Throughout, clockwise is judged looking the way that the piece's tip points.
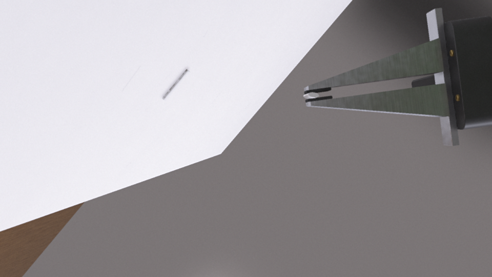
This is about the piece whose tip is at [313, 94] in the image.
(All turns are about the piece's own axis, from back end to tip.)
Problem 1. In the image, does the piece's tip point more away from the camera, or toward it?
toward
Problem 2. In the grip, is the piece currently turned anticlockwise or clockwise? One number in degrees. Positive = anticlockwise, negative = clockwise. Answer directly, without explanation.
16
